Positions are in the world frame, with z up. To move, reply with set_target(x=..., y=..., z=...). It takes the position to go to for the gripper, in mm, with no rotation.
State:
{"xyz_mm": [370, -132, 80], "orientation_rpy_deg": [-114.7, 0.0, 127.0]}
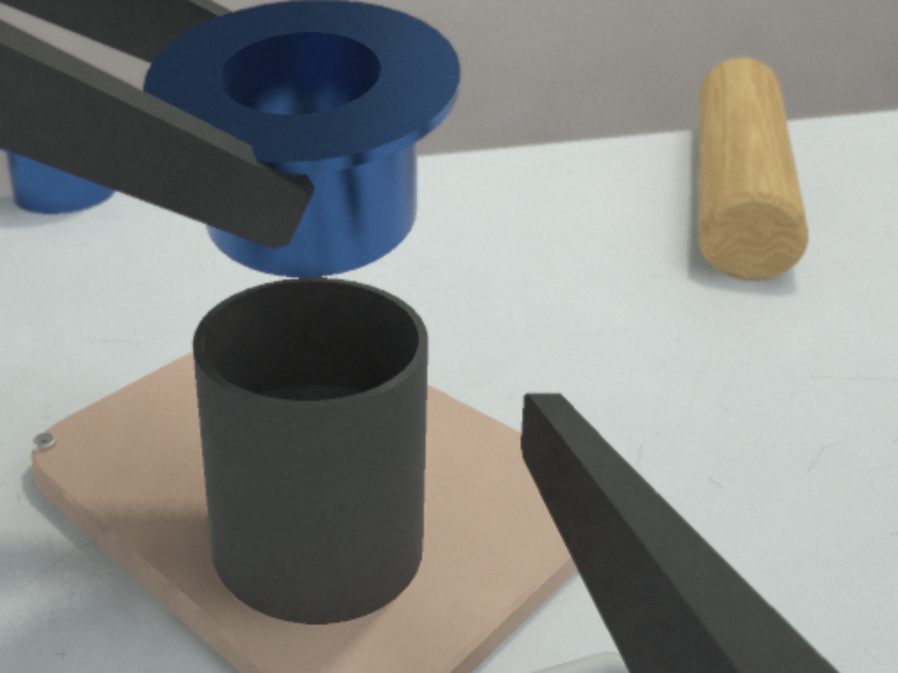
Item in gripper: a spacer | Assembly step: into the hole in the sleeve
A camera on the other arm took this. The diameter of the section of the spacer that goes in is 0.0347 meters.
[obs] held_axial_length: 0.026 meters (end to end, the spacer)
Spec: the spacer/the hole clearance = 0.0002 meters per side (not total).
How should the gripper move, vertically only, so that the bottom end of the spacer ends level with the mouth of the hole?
set_target(x=370, y=-132, z=62)
